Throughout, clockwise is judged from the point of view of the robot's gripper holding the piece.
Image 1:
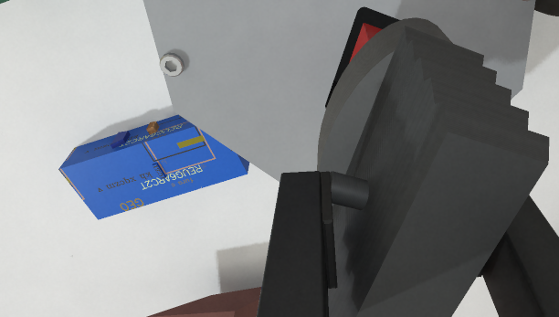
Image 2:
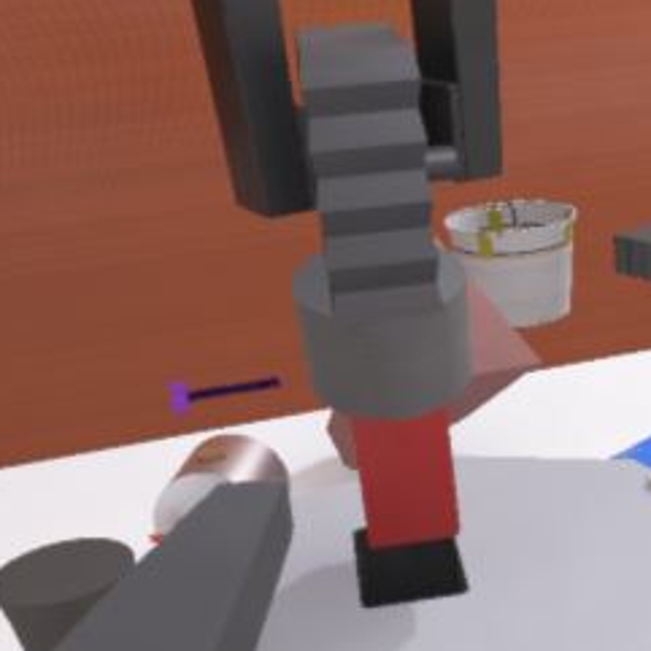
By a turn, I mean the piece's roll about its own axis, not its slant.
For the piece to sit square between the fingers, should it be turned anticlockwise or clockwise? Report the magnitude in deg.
anticlockwise, 21.1 deg
